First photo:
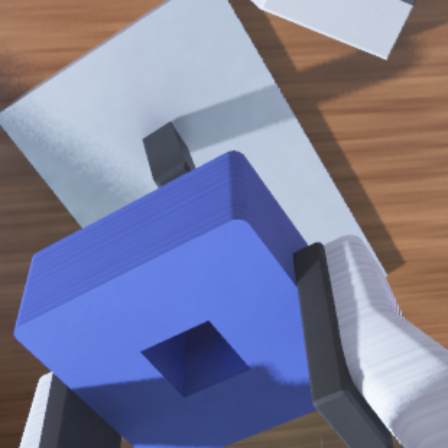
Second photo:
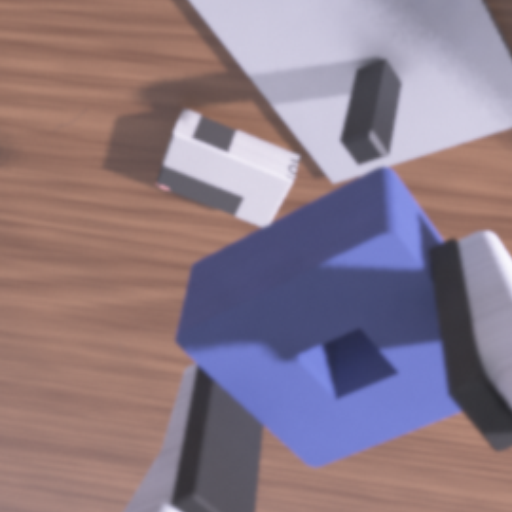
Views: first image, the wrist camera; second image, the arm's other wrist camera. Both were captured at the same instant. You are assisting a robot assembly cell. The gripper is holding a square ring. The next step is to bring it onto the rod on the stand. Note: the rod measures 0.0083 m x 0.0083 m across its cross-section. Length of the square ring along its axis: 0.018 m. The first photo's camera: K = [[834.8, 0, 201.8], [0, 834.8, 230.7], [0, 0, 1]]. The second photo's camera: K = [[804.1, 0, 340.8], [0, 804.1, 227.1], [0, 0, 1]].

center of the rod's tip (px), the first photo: [179, 186]
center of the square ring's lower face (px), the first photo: [196, 285]
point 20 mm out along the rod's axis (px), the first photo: [192, 226]
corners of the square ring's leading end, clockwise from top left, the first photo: [27, 256], [237, 145], [356, 312], [164, 395]
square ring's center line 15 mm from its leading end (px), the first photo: [196, 345]
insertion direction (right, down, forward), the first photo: [-0.16, -0.45, 0.88]
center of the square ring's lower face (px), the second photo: [346, 292]
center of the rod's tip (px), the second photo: [363, 151]
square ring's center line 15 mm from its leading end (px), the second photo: [347, 350]
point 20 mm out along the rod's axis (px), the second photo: [350, 217]
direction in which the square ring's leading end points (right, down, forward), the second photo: [0.00, -0.61, 0.79]
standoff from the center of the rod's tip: 40.4 mm
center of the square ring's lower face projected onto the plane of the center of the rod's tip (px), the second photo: [374, 147]
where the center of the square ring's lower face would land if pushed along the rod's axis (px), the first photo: [169, 193]

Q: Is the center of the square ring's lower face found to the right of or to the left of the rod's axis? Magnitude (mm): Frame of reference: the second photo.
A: right, 2.2 mm

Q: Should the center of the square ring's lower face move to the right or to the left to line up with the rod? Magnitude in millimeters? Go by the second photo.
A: left, 2.2 mm

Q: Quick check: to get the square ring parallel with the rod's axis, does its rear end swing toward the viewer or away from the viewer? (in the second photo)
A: away

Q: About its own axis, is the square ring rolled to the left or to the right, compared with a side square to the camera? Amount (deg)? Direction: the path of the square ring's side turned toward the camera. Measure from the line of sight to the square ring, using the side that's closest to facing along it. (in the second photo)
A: left, 32 degrees

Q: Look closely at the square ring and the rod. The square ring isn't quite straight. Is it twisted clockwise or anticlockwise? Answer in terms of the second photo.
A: anticlockwise

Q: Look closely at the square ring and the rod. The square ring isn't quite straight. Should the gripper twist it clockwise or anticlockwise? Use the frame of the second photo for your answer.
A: clockwise

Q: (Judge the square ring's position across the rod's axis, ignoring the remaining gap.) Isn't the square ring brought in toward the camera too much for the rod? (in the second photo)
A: Yes

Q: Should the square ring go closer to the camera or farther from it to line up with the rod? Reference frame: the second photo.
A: Farther

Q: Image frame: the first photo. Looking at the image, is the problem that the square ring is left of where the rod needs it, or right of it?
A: It's left of it.

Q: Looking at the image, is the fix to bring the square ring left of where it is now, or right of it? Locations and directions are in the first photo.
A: The fix is to bring it right.
